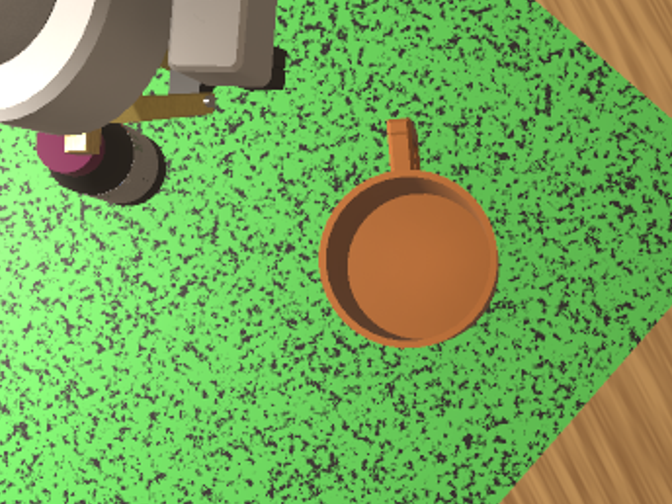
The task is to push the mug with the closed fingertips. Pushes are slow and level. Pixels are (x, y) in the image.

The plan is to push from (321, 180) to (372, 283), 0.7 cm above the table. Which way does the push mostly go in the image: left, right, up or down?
down

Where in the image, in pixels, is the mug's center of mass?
(415, 252)

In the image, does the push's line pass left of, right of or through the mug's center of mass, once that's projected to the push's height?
Left of it

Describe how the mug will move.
It slides, and turns counterclockwise by about 35° (seen from above).
